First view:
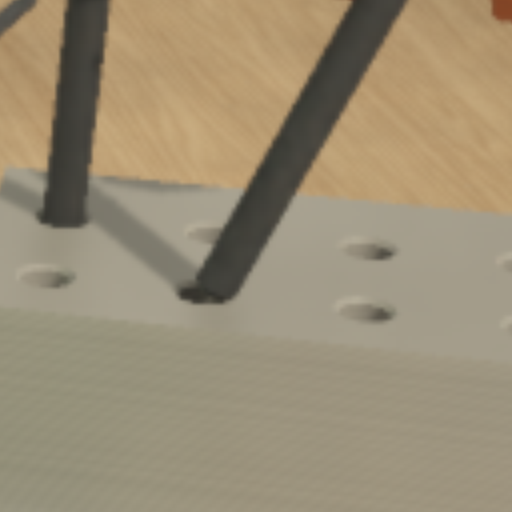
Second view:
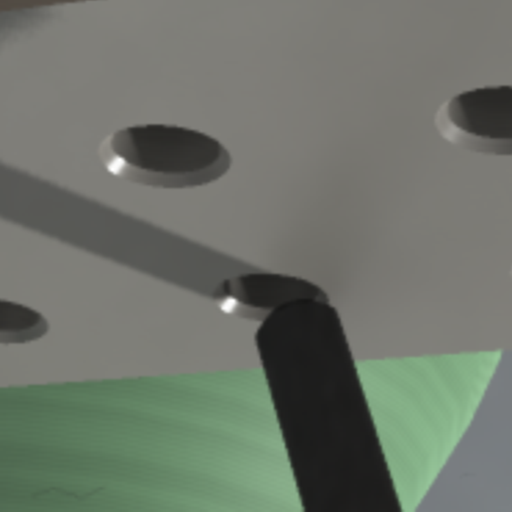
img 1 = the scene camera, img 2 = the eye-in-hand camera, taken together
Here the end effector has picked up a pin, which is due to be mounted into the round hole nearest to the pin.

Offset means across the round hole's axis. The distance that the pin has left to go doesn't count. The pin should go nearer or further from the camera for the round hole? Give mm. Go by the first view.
Further, 1 mm.
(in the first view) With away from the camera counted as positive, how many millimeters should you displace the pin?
1 mm
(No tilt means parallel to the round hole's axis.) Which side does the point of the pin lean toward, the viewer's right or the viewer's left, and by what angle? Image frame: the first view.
The viewer's left, 20°
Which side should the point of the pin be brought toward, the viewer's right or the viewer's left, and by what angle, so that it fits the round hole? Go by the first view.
The viewer's right, 20°
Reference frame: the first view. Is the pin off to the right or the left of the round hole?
It's off to the right.
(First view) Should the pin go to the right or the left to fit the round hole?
It should go to the left.
